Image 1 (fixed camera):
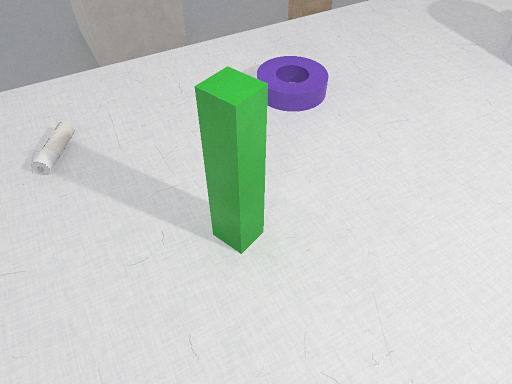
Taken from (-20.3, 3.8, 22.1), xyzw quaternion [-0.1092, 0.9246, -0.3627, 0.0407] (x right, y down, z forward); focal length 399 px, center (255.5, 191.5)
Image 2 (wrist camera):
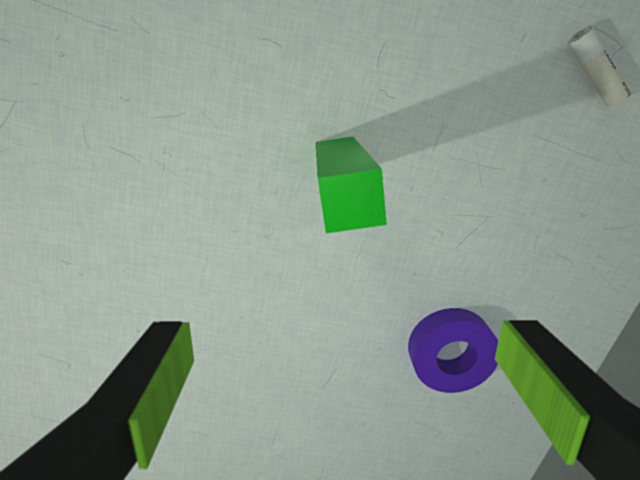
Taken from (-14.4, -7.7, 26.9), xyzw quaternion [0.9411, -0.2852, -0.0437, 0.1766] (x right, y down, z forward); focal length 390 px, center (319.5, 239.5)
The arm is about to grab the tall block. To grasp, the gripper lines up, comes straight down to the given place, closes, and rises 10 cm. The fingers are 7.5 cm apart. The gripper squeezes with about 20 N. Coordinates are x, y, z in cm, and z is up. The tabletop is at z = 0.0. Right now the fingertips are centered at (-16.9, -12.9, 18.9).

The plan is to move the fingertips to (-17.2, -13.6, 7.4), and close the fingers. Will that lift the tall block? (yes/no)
no

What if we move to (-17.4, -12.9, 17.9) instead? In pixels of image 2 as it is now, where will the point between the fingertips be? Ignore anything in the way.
(326, 328)

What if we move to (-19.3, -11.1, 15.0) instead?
(244, 268)

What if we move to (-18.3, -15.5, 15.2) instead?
(342, 349)

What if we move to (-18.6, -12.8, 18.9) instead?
(286, 370)
